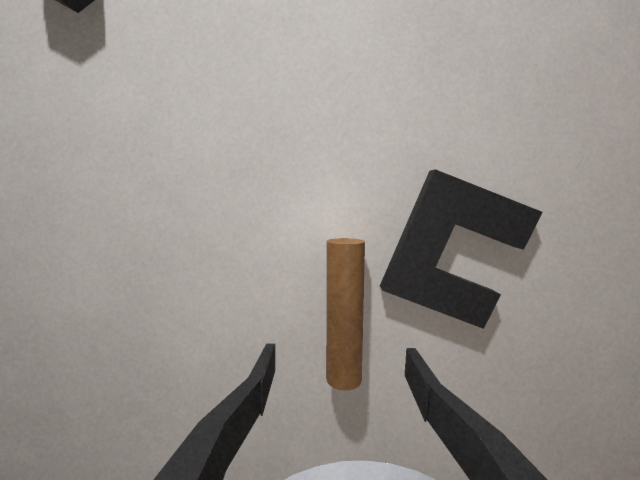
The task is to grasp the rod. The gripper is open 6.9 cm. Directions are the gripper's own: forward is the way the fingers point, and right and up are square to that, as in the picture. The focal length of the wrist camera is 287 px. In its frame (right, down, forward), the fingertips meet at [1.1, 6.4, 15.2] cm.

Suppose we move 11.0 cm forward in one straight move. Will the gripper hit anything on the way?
Yes

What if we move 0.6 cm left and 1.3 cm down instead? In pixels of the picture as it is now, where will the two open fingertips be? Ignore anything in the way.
[264, 378] and [392, 383]

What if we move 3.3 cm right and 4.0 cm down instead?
[334, 426] and [460, 431]

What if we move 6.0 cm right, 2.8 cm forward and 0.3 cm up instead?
[378, 331] and [489, 334]

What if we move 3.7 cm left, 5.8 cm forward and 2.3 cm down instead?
[239, 341] and [331, 344]
